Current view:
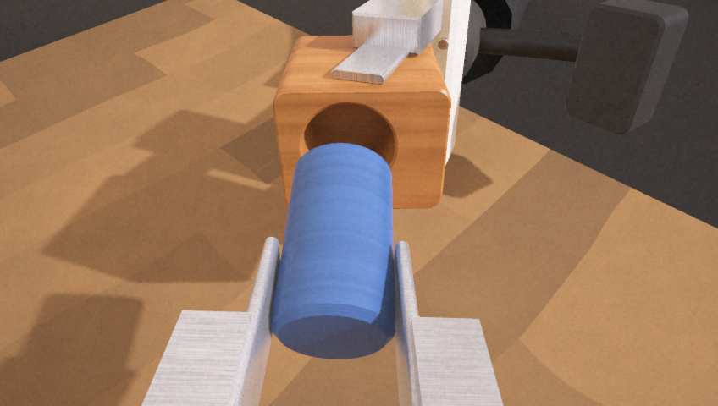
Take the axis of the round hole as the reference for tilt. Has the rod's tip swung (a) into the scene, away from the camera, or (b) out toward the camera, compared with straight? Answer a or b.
b
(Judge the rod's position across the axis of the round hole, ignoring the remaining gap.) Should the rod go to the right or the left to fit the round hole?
It should go to the right.
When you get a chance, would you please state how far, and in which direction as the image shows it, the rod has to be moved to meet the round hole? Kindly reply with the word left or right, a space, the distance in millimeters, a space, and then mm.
right 1.2 mm
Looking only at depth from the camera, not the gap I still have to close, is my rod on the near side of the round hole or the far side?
It's on the near side.
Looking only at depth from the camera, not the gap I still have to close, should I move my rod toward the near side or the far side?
Toward the far side.
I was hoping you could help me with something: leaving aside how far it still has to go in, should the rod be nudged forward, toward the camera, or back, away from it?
back
